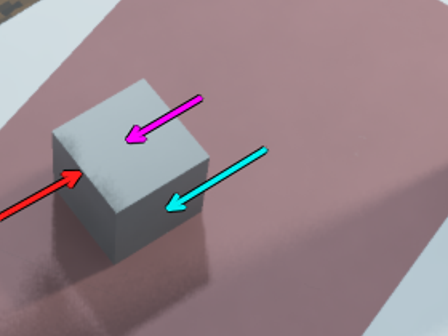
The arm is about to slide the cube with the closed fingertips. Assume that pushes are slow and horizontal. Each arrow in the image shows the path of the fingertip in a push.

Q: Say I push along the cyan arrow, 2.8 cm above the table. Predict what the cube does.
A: It slides, and turns clockwise by about 45° (seen from above).
